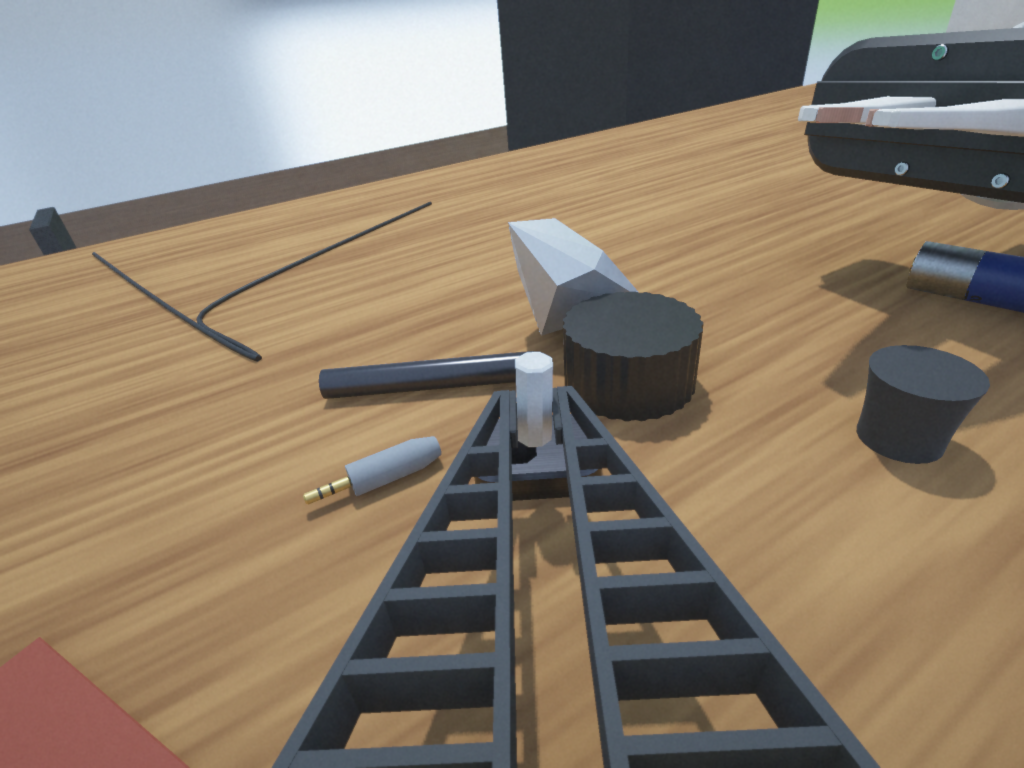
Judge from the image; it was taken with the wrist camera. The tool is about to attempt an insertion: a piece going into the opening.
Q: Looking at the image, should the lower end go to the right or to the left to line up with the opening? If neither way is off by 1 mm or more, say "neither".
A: Left

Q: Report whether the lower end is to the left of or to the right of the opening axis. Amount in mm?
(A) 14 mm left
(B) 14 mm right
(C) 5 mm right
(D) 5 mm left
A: C
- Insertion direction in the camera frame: [0.08, 0.82, 0.56]
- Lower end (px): (534, 437)
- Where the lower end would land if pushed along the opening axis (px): (536, 469)
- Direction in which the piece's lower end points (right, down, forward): [0.03, 0.82, 0.56]
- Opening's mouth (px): (519, 452)

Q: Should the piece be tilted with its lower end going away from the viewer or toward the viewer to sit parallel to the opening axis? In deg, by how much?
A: 0°

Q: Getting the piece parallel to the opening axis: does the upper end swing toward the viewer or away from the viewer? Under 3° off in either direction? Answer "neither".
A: neither

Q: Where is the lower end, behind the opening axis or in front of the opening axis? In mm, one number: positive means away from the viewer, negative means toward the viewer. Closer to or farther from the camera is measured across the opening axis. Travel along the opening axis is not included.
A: -8
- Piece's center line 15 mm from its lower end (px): (534, 393)
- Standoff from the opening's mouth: 12 mm
